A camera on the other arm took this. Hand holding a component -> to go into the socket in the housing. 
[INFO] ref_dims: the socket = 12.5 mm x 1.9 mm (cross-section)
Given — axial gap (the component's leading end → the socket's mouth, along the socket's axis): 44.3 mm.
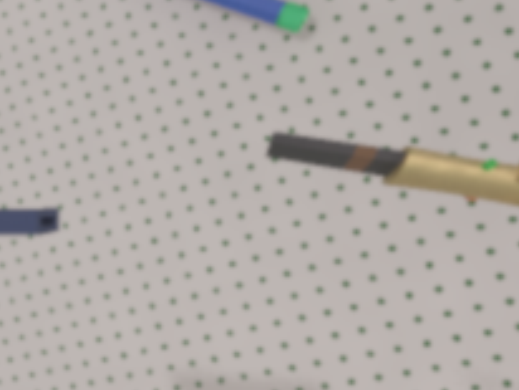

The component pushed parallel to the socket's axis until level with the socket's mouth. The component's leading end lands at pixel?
[45, 159]

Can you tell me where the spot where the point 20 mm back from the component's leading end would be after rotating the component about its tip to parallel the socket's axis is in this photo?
[395, 138]

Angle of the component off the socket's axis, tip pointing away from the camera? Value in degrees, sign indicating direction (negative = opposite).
+2

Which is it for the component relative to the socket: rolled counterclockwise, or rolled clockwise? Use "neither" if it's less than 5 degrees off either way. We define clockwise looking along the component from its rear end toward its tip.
clockwise

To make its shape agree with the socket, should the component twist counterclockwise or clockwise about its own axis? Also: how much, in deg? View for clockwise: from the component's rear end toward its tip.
15 degrees counterclockwise

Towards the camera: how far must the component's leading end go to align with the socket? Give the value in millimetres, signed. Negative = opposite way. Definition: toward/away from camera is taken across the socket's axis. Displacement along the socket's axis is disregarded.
-1

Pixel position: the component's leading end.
[268, 145]

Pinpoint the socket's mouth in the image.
[48, 220]

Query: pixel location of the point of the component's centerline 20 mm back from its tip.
[391, 165]

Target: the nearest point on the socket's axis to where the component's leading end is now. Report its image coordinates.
[268, 217]

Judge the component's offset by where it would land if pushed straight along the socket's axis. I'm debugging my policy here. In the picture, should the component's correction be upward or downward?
Downward

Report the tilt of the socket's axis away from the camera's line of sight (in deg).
73

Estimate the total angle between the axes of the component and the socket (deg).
14
